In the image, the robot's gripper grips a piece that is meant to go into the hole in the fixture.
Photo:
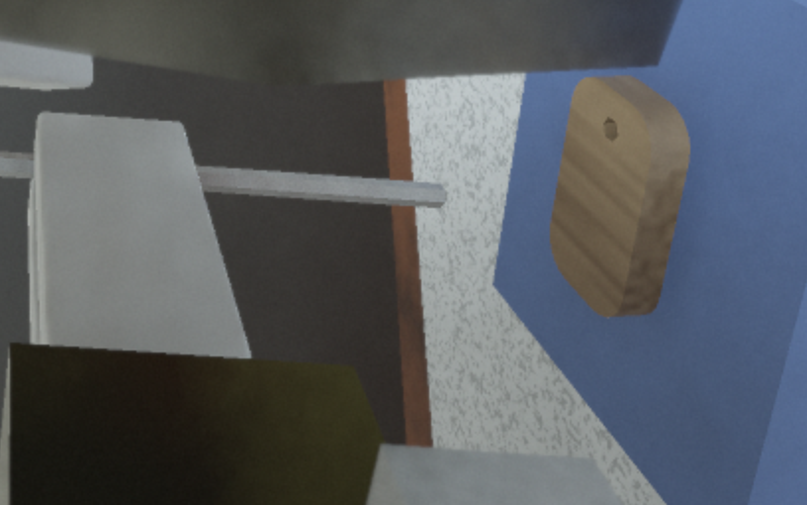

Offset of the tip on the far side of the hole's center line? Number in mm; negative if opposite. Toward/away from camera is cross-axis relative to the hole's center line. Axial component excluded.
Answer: -4.0
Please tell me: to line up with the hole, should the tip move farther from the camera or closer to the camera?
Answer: farther
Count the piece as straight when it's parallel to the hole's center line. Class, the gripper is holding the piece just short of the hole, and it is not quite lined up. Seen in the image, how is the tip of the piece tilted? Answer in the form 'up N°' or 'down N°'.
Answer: down 7°
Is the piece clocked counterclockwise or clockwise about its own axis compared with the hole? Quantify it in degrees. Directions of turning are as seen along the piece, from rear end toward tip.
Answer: Unclear from this view: somewhere between 24 deg clockwise and 10 deg counterclockwise. I'd look again from closer, or from another side.
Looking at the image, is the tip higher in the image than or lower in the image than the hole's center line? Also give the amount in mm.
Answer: 9.4 mm lower
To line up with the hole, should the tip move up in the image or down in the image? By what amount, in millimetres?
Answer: 9.4 mm up
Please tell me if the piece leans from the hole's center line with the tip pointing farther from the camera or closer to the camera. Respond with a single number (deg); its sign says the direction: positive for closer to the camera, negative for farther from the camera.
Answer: +1
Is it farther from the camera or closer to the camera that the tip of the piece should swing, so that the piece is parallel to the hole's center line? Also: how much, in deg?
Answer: 1 deg farther
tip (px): (442, 195)
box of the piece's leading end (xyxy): [437, 184, 446, 207]
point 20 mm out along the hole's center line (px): (497, 134)
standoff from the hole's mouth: 32.8 mm
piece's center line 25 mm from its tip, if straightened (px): (291, 203)
